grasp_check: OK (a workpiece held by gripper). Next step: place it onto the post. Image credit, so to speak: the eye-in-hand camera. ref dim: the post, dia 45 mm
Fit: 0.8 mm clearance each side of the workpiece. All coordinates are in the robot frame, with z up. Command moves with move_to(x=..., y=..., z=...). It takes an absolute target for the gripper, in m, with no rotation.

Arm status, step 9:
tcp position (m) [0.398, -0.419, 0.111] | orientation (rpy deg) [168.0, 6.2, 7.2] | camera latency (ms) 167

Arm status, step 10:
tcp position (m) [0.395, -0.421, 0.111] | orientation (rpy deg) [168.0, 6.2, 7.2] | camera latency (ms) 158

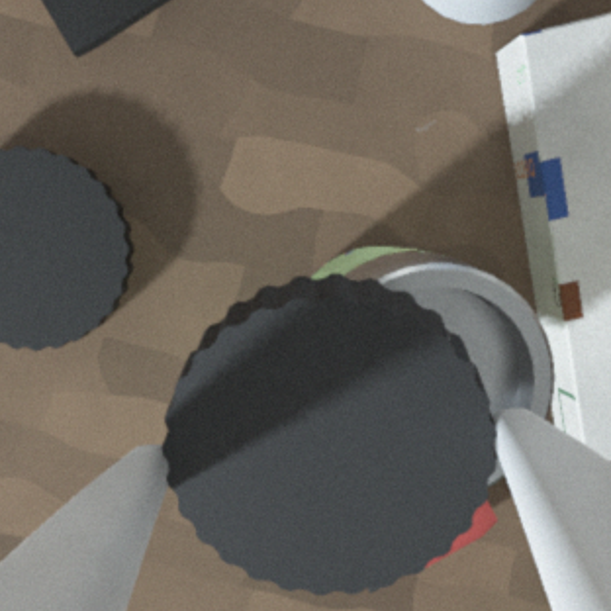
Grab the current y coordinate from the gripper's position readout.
-0.421
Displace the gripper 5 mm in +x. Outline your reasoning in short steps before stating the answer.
Now at [0.395, -0.421, 0.111]
Move by [0.005, 0.000, 0.000]
x: 0.395 + 0.005 = 0.400
y: -0.421 + 0.000 = -0.421
z: 0.111 + 0.000 = 0.111
Answer: move_to(x=0.400, y=-0.421, z=0.111)
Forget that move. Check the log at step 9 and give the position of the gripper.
[0.398, -0.419, 0.111]
